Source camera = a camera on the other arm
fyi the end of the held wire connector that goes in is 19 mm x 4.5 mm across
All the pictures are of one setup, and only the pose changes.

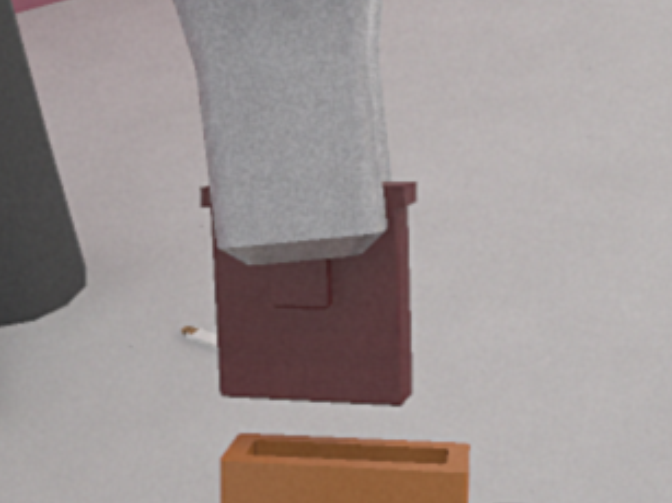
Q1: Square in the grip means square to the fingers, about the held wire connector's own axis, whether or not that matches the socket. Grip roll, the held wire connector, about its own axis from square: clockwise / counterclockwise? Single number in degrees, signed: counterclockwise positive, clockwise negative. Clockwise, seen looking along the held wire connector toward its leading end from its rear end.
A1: -11
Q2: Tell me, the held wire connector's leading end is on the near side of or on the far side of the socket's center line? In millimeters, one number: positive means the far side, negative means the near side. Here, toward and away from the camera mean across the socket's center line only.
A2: +3
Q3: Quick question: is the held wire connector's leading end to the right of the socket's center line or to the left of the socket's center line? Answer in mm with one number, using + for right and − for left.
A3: -3
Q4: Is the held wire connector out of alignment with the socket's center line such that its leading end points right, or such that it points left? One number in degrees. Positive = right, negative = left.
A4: +2
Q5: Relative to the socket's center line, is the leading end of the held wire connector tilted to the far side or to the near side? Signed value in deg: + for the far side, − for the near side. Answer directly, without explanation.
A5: 0
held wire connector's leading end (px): (315, 396)
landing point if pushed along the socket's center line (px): (315, 442)

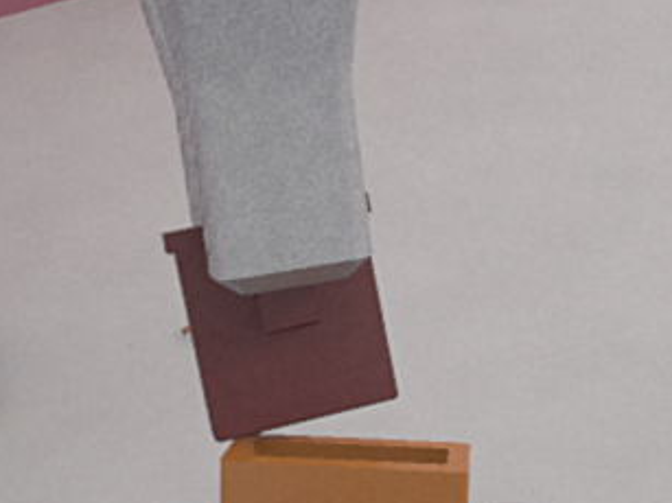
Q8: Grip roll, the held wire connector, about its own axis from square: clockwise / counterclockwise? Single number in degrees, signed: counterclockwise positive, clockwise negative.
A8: 0
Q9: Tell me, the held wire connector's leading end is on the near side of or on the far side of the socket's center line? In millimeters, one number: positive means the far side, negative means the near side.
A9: +5
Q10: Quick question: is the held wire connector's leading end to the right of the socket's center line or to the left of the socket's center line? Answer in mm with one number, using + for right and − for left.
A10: -4
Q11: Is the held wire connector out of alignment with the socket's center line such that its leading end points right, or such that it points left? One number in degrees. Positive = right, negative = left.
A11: +12
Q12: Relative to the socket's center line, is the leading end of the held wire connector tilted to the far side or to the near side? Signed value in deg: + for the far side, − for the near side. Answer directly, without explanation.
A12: -3
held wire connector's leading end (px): (305, 416)
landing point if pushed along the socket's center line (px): (305, 436)

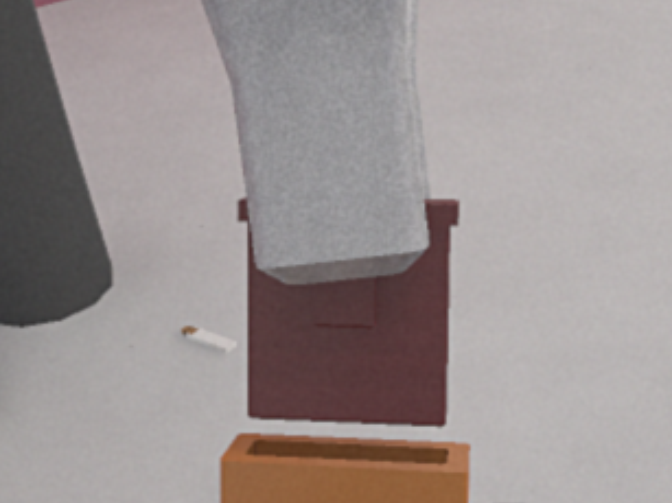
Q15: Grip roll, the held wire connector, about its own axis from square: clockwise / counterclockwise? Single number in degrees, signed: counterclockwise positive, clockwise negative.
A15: 0
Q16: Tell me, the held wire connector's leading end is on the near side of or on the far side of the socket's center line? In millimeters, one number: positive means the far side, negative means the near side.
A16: 0
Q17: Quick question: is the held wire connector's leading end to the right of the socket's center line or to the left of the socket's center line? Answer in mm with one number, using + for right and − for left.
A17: 0
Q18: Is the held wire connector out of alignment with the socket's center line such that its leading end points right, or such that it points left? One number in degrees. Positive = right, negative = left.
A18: 0
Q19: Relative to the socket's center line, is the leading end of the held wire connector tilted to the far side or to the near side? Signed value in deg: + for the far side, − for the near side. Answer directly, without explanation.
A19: 0
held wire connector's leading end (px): (347, 417)
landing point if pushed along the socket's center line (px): (347, 451)

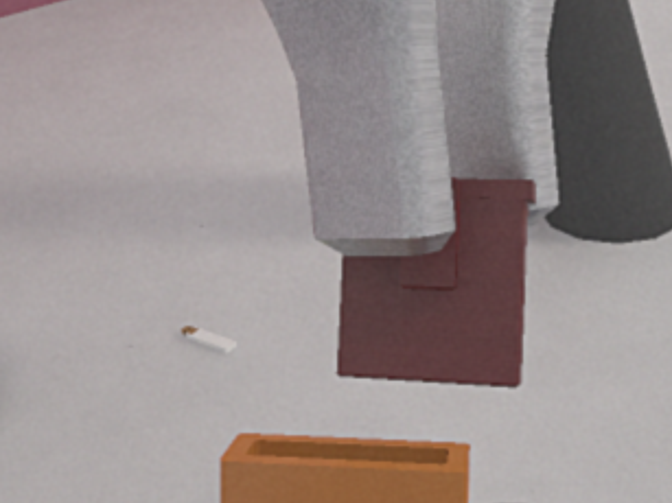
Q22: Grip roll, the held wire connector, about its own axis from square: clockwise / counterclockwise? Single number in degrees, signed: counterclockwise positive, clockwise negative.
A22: +29
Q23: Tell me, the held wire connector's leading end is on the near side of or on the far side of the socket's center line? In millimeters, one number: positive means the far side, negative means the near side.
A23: +9
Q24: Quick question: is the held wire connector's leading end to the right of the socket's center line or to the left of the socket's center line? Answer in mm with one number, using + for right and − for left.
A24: +8
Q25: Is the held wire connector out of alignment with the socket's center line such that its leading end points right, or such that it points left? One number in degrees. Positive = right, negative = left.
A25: -2
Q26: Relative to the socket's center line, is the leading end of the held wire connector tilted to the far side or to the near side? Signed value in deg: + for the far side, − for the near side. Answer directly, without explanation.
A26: -11
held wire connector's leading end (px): (428, 381)
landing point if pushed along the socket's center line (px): (427, 425)
